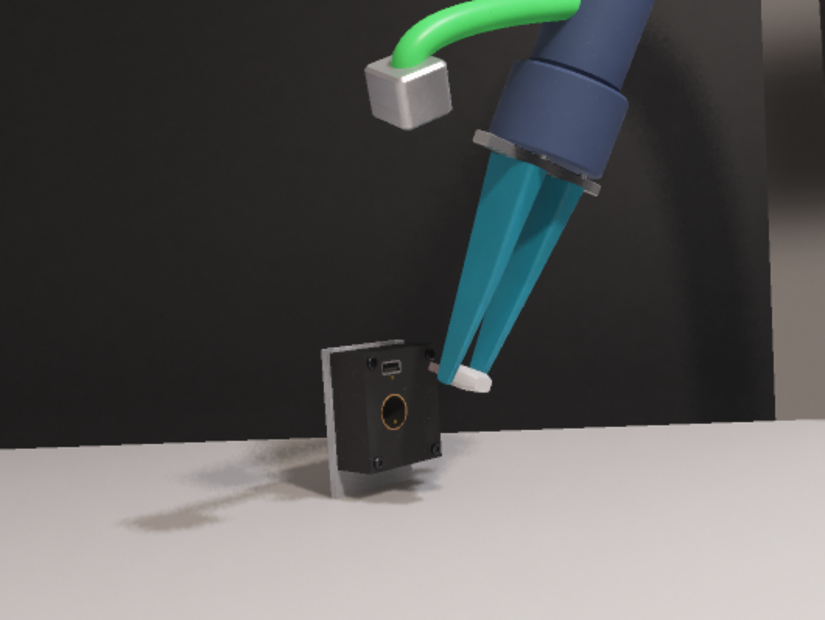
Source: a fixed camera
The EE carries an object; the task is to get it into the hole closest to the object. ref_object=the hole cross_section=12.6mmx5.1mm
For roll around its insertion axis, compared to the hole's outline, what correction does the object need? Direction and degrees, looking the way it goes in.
Counterclockwise 14°

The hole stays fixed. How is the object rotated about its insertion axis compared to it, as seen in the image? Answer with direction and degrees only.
clockwise 14 degrees

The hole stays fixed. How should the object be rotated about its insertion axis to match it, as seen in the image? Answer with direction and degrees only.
counterclockwise 14 degrees

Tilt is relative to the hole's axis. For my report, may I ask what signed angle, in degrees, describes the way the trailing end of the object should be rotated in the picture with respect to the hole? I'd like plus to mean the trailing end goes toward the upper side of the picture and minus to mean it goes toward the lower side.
+14°

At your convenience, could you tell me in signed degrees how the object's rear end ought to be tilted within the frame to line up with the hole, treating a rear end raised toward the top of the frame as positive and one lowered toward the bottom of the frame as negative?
+14°

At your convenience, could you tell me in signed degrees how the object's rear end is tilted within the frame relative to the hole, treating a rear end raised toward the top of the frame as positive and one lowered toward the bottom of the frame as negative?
-14°
